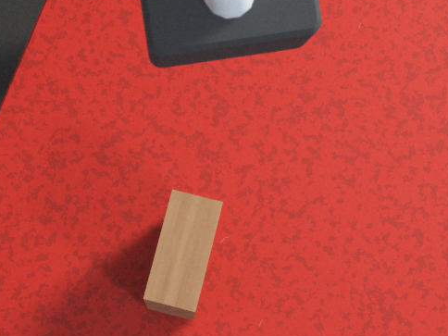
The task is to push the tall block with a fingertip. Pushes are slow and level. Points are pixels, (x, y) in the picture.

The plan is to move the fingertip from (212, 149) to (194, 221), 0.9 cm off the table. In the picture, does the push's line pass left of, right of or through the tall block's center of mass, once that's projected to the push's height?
Through it

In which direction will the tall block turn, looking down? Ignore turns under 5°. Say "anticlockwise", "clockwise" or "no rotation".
no rotation
